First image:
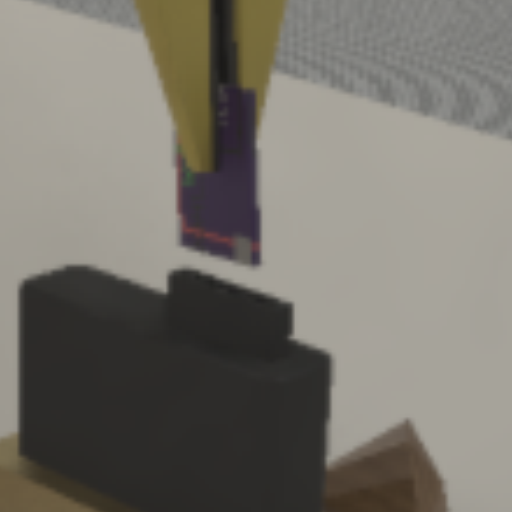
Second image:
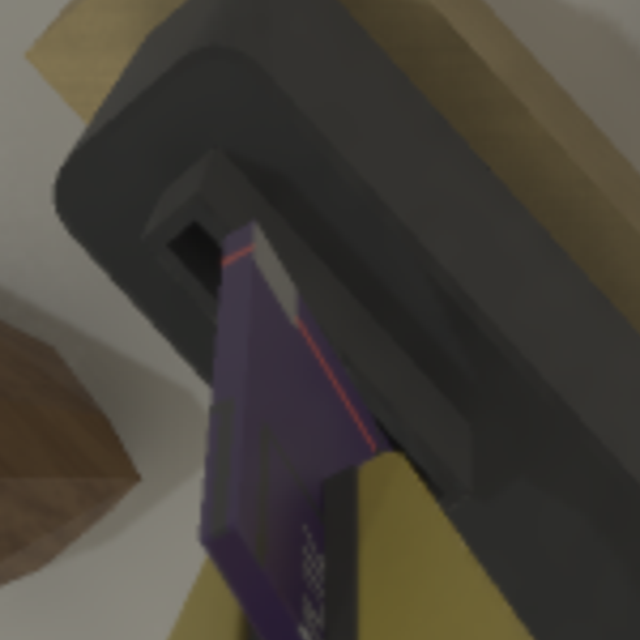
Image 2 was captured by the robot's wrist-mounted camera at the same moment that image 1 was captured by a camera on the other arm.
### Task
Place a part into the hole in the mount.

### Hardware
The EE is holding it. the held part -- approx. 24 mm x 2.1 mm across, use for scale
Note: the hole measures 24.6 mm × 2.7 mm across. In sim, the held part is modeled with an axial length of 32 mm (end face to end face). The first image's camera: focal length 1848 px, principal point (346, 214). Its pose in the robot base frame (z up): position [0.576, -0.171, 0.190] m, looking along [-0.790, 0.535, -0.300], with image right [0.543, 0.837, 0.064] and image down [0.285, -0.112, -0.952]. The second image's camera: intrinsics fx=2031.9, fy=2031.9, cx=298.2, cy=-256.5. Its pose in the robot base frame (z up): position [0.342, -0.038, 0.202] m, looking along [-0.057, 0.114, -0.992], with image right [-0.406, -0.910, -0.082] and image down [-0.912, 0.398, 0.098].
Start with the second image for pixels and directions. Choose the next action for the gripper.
Swing the part's back end 5 degrees left and 6 degrees towards the camera, pivoting on its leading end. Roll it 14 degrees counterclockwise, as seen from its back end. Move the part 1.9 mm left and 2.4 mm away from the camera. Then guide it straight in.
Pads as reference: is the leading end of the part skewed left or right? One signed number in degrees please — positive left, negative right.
0
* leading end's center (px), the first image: (219, 256)
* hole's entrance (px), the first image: (229, 286)
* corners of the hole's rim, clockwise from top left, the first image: (176, 271), (186, 268), (284, 302), (274, 306)
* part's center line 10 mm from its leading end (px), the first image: (217, 202)
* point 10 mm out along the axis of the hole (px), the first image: (231, 236)
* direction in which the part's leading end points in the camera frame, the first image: [0.03, 0.98, 0.21]
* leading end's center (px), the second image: (334, 383)
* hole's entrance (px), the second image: (305, 369)
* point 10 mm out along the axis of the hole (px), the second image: (292, 435)
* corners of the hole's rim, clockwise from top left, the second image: (165, 245), (195, 219), (445, 494), (414, 519)
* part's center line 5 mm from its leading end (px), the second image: (335, 425)
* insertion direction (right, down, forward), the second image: [0.08, -0.10, 0.99]
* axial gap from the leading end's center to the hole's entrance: 6.8 mm
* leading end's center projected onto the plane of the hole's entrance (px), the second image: (340, 340)
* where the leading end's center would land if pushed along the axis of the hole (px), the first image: (218, 290)
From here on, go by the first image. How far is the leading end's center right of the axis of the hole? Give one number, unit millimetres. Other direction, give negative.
-2.1
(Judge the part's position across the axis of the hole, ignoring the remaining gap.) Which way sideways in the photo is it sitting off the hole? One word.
left
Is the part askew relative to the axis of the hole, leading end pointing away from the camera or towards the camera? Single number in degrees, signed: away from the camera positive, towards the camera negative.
-6
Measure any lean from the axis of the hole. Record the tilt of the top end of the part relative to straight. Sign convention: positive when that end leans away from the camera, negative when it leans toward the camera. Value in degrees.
6°
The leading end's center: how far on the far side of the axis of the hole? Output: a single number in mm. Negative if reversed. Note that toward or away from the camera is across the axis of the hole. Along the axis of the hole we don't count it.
-2.3
